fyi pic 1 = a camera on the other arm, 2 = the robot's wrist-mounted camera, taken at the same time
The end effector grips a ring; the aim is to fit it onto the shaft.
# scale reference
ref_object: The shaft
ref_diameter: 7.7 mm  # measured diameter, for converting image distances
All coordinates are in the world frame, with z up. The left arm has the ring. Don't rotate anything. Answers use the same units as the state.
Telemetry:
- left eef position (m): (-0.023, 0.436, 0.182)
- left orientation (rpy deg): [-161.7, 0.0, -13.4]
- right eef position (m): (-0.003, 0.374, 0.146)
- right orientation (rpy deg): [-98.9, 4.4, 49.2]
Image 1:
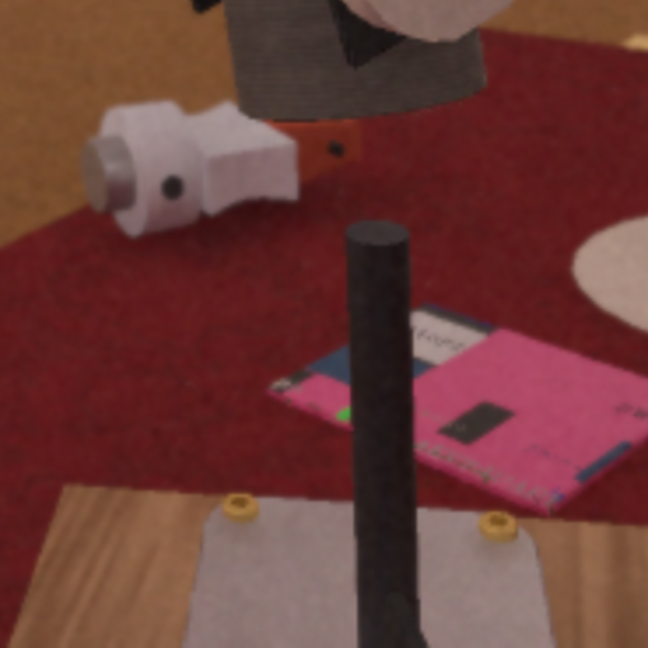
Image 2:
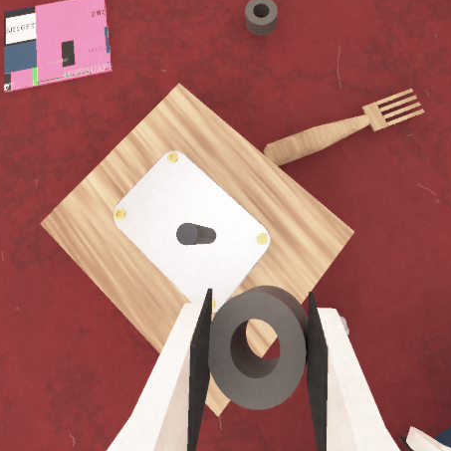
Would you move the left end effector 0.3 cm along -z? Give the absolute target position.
(-0.023, 0.436, 0.179)
